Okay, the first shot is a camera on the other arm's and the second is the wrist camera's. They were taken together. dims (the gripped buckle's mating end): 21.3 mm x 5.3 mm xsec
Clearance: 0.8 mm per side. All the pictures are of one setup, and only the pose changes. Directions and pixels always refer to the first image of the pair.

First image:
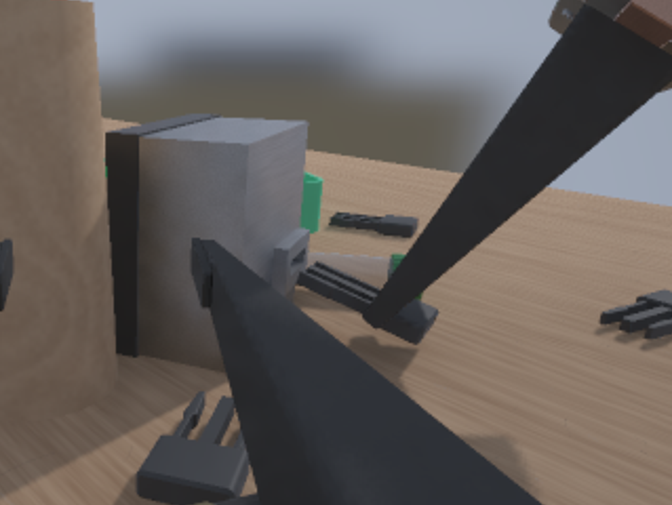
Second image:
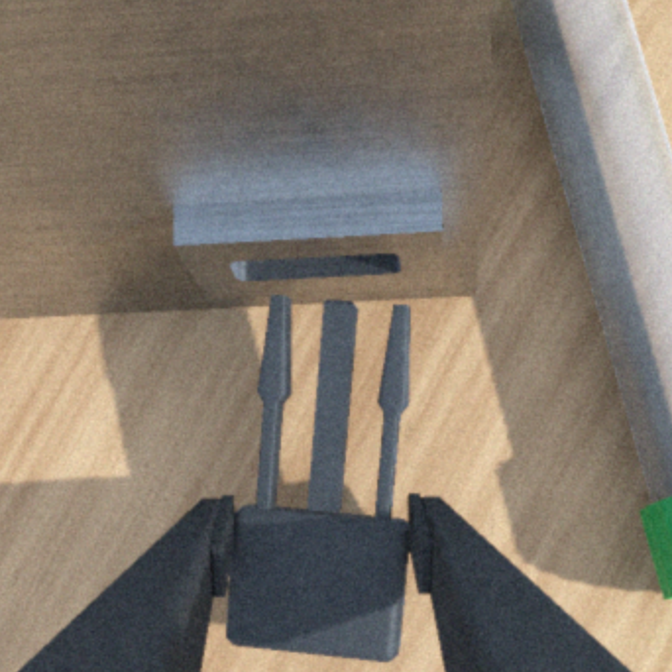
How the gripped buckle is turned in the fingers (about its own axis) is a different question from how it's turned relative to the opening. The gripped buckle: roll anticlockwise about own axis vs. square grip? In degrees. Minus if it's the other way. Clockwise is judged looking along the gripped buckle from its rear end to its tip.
8
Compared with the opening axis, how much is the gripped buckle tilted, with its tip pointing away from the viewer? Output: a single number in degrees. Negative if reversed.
3
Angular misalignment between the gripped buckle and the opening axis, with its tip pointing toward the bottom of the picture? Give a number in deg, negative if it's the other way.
-17
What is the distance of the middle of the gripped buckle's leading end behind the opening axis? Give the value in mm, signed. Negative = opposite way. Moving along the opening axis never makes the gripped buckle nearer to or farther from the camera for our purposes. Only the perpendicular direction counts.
4.1
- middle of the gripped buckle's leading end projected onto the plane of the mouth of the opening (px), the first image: (298, 270)

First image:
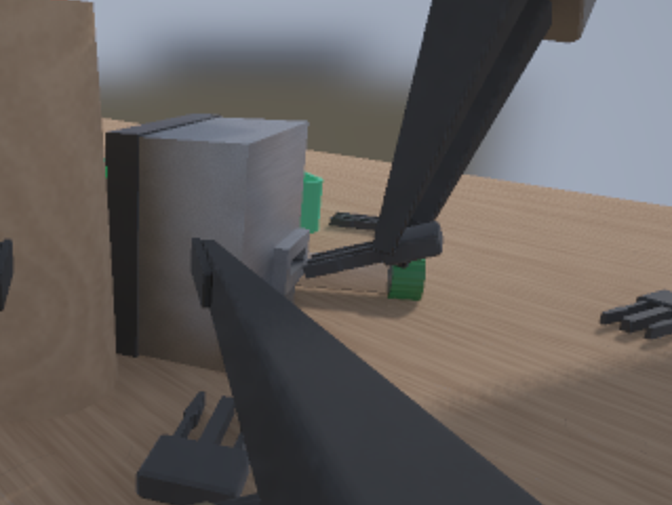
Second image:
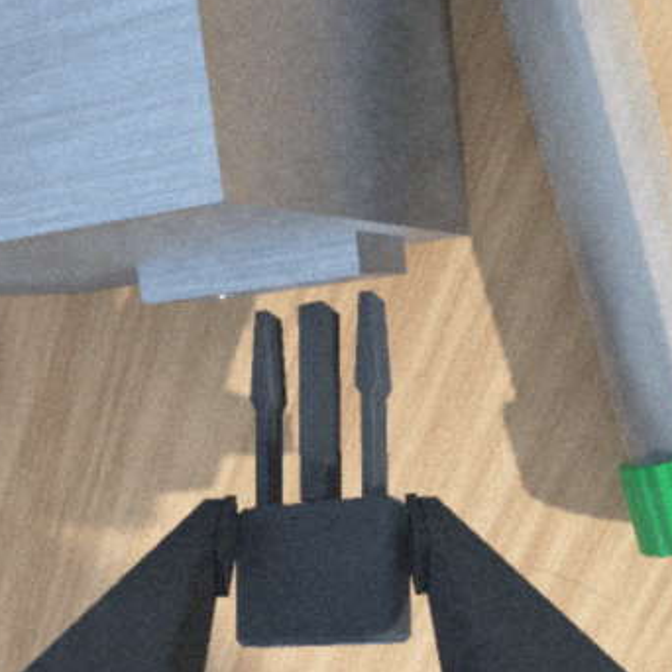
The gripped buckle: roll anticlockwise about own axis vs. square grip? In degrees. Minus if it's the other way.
26
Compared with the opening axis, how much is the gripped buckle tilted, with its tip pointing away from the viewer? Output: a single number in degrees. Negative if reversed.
3
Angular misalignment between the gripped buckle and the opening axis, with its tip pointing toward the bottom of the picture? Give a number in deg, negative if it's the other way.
20
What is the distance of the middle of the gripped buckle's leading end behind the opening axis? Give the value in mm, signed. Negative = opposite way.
5.8
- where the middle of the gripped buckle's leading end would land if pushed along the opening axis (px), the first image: (300, 265)

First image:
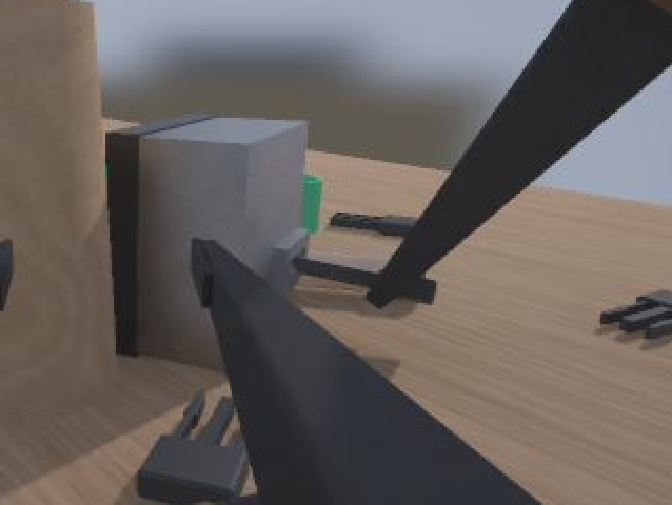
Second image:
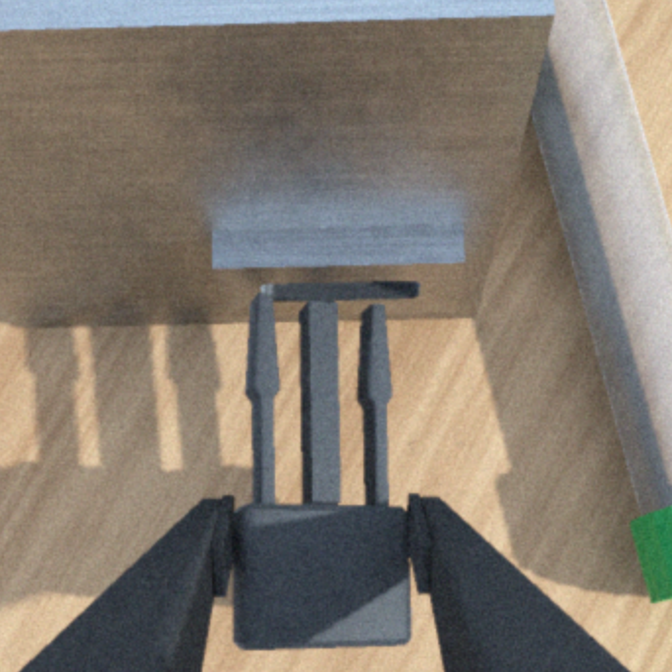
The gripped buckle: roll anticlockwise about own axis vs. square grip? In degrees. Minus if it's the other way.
-18
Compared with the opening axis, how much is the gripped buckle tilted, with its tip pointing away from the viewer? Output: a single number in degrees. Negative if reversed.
-1
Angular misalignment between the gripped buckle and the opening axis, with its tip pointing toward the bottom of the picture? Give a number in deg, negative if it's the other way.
-4
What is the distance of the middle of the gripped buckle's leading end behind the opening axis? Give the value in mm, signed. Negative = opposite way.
-3.0
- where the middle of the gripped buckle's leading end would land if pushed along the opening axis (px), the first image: (295, 265)

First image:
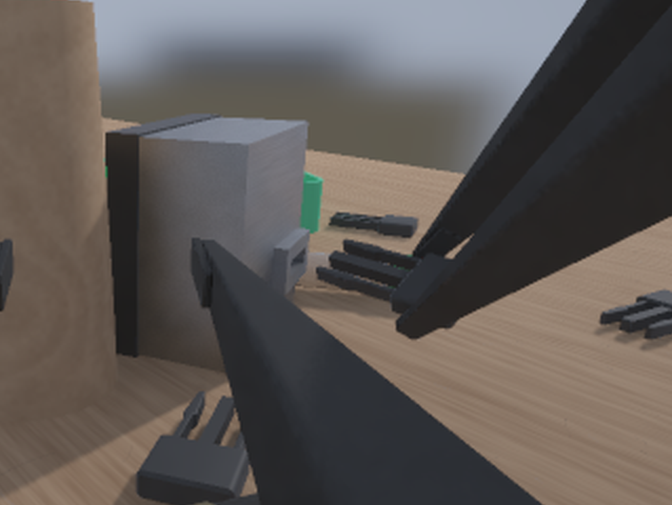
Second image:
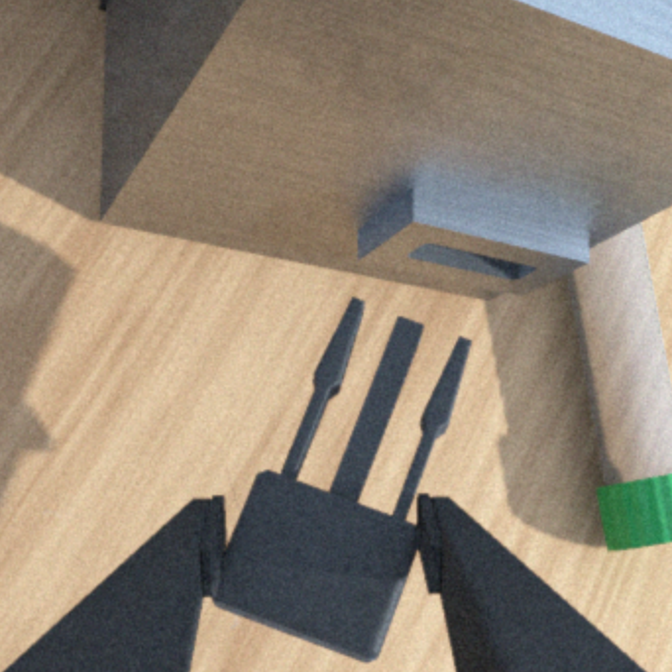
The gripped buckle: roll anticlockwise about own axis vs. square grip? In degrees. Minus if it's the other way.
-2
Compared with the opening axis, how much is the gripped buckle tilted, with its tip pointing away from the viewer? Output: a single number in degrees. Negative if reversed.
20
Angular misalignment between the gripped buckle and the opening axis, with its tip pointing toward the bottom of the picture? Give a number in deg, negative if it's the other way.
-8
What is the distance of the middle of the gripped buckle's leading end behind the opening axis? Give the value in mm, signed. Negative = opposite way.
-18.5
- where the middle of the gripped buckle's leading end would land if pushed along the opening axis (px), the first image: (288, 253)

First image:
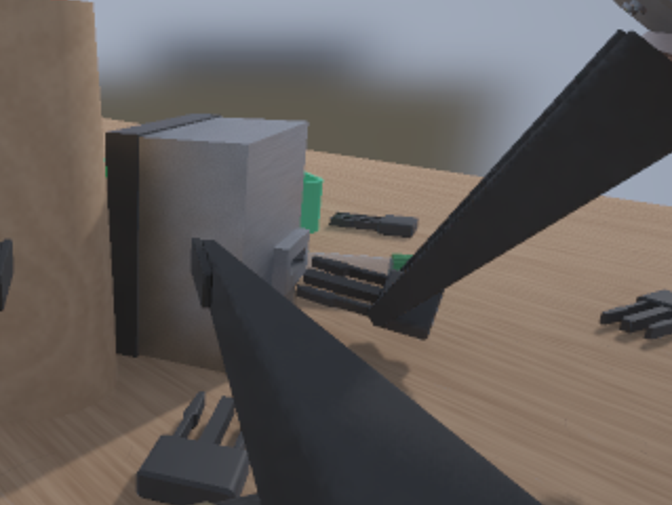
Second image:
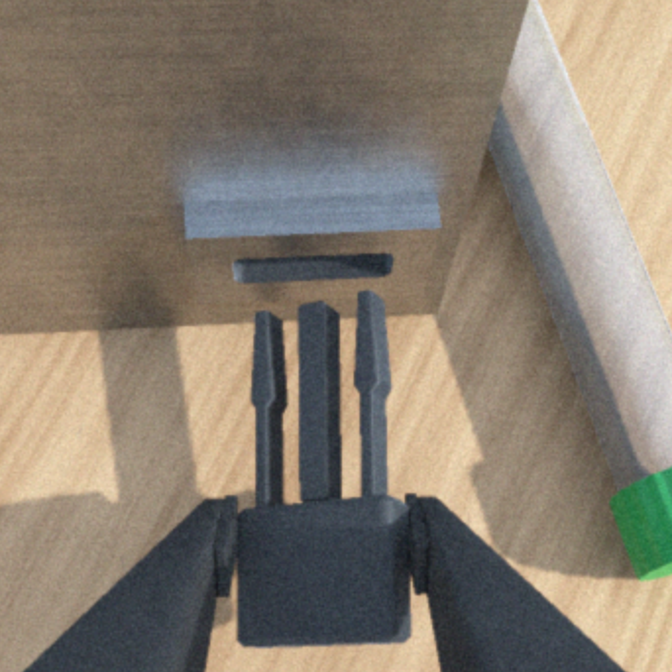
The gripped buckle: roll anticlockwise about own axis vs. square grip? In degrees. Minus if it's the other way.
27
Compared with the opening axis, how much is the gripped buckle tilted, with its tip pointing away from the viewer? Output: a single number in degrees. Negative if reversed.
1
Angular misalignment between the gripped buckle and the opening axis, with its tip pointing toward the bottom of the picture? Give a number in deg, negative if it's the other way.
-7
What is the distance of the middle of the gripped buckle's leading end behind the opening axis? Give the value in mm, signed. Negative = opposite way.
2.3
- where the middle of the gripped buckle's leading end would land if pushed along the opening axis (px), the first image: (297, 274)
